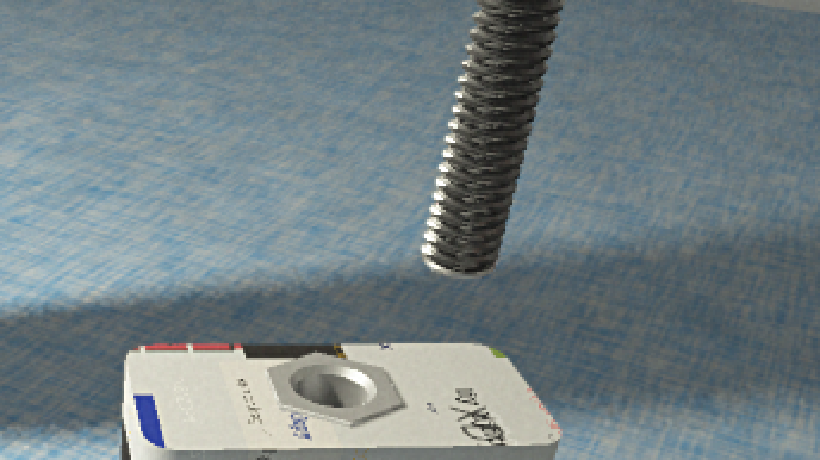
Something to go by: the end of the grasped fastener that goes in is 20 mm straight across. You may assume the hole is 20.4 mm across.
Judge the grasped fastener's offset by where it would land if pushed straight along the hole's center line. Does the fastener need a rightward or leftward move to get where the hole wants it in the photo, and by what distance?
Leftward, 26 mm

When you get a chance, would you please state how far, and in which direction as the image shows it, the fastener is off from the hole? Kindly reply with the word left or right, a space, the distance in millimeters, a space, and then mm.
right 26 mm

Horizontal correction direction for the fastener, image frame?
left

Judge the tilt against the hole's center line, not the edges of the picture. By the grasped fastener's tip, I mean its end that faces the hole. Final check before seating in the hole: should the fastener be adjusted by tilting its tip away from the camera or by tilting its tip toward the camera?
It should be adjusted by tilting its tip 2° toward the camera.

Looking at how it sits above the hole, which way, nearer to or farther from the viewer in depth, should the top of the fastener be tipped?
Away from the viewer
